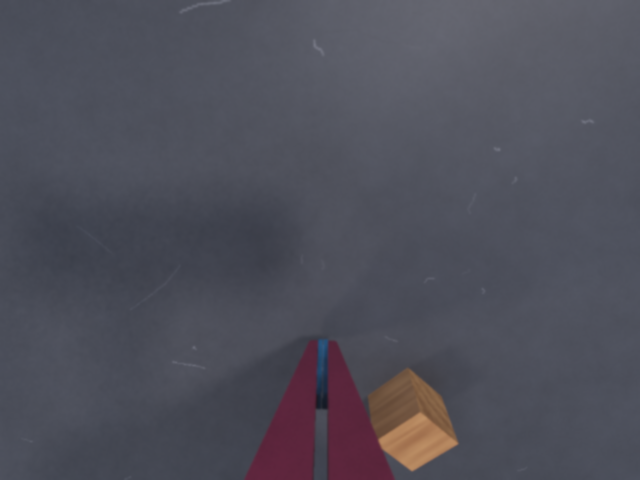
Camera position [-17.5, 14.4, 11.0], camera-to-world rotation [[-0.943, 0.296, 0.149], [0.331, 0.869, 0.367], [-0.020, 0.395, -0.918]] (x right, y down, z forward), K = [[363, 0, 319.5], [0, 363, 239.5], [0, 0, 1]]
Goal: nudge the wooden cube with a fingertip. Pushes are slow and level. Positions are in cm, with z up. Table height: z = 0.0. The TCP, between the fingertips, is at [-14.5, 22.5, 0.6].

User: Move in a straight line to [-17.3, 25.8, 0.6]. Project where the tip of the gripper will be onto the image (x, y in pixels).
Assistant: [419, 394]

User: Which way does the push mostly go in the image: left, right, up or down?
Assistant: right

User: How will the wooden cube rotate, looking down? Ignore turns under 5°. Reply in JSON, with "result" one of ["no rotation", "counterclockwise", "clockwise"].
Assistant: {"result": "clockwise"}
